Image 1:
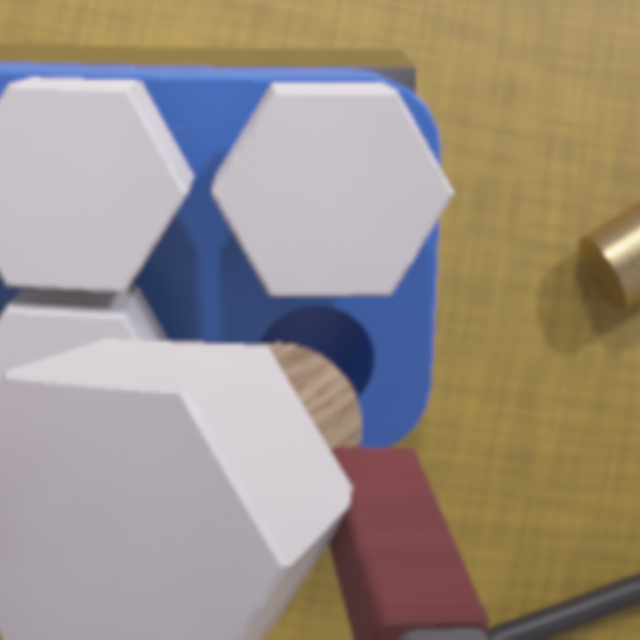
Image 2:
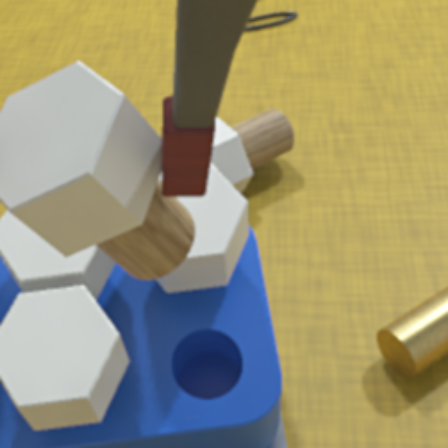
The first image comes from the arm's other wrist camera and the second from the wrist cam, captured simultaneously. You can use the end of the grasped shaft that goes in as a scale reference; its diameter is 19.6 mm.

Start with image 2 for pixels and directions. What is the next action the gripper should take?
Tilt the grasped shaft's rear end 21° to the right and 6° toward the viewer, pivoting on its tip. Move the grasped shaft 6.0 mm to the right and 9.5 mm toward the viewer. Then push it straight in.
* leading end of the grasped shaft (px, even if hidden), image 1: [286, 418]
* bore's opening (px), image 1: [315, 361]
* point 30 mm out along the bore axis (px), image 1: [326, 421]
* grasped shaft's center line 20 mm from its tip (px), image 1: [220, 463]
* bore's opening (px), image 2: [207, 363]
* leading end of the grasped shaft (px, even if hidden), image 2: [160, 243]
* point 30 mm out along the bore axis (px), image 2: [200, 319]
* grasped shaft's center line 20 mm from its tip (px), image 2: [116, 200]
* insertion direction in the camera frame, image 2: [0.09, 0.60, 0.80]
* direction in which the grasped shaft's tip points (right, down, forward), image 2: [0.46, 0.56, 0.69]
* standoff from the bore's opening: 54.0 mm
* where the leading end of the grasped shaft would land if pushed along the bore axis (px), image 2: [179, 334]
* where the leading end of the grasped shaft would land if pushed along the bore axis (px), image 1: [277, 309]
